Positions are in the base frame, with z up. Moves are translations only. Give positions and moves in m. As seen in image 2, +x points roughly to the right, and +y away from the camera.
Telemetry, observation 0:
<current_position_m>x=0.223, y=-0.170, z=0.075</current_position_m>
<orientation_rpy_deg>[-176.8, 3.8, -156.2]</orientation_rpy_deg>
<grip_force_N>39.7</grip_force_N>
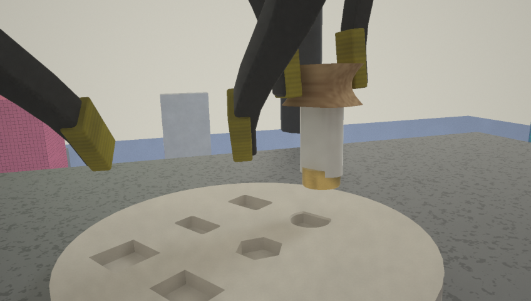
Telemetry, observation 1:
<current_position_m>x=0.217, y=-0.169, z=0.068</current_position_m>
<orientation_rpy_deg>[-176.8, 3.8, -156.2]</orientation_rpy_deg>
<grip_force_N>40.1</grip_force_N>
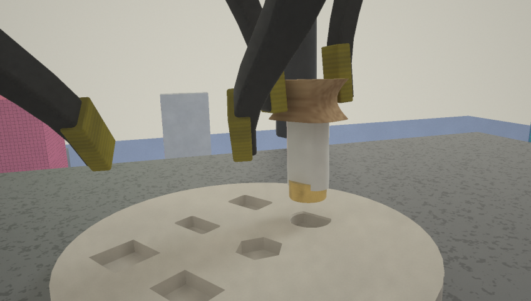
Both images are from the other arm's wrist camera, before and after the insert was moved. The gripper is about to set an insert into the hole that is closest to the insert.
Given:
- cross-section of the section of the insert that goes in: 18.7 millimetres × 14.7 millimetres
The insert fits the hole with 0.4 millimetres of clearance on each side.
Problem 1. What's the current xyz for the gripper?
x=0.217, y=-0.169, z=0.068

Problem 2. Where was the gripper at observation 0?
x=0.223, y=-0.170, z=0.075
